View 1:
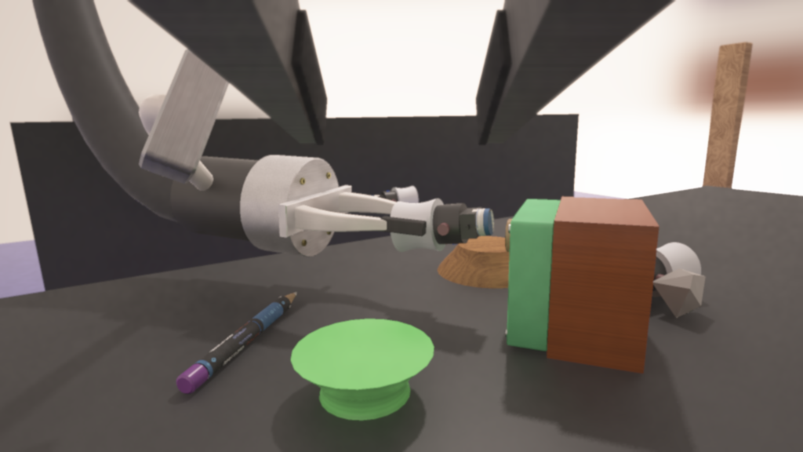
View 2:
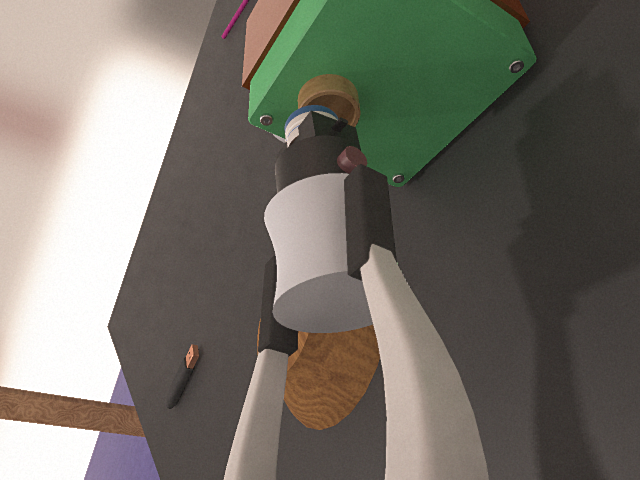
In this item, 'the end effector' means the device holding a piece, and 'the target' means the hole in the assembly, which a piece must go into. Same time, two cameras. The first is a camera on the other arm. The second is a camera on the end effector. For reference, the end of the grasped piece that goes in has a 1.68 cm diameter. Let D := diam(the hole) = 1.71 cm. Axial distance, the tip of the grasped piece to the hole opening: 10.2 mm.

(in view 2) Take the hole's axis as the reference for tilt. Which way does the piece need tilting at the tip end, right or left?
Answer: Right
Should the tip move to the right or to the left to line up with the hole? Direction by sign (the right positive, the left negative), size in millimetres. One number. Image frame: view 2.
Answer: 6
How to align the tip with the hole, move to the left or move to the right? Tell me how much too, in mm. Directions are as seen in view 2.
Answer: 6 mm right
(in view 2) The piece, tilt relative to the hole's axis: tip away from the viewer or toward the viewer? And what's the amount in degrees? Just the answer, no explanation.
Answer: 5 degrees toward
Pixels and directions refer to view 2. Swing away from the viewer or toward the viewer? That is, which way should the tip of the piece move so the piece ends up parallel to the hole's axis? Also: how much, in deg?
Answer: 5 degrees away
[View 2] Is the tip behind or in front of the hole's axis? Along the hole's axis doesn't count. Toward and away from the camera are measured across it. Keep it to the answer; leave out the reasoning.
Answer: In front
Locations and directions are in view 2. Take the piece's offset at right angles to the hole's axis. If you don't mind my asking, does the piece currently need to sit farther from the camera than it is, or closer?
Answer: farther
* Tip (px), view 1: x=490, y=222
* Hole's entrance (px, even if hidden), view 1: x=507, y=235
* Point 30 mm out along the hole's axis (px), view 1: x=459, y=231
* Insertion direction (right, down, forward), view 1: [0.93, 0.06, -0.37]
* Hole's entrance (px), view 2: x=329, y=116
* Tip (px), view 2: x=311, y=124
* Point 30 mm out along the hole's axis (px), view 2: x=334, y=184
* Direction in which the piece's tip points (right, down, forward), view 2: [-0.13, -0.84, 0.53]
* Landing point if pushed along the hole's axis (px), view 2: x=310, y=103
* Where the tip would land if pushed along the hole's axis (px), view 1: x=507, y=223
